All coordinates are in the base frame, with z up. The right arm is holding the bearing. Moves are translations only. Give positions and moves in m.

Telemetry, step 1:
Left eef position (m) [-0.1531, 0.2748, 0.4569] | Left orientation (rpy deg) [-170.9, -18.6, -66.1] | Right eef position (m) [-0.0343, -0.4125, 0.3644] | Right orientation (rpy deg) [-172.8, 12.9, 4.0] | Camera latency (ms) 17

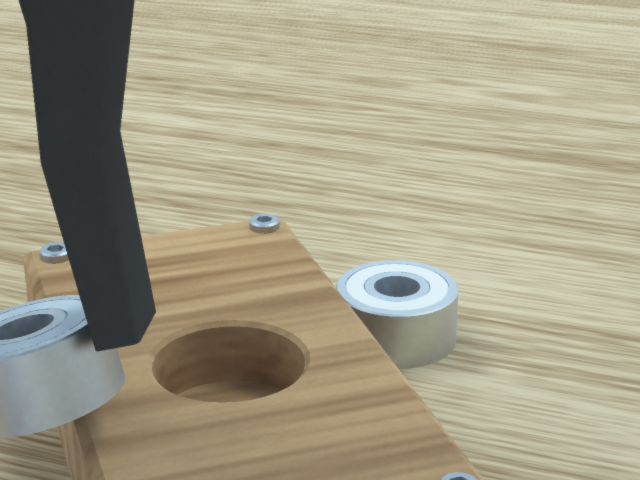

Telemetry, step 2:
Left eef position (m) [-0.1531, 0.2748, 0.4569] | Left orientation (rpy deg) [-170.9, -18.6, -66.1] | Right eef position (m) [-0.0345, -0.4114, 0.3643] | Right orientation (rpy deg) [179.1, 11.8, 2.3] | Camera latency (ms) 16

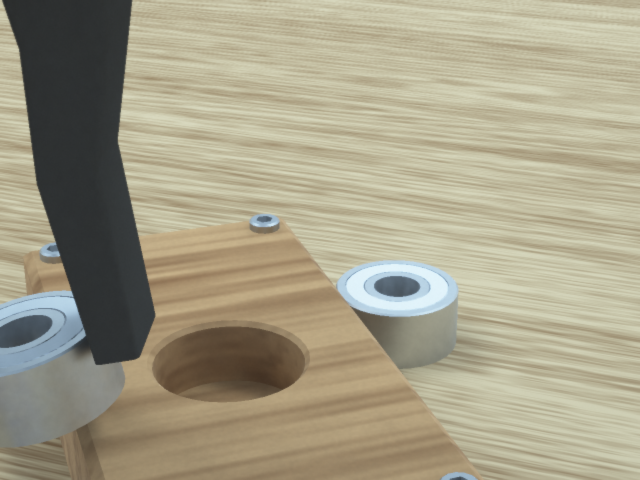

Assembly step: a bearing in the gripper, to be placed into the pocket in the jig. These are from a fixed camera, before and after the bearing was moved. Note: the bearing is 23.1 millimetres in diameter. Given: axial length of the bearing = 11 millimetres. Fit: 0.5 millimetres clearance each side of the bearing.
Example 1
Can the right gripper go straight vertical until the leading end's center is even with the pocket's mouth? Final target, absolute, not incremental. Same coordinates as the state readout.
[-0.0345, -0.4114, 0.3584]
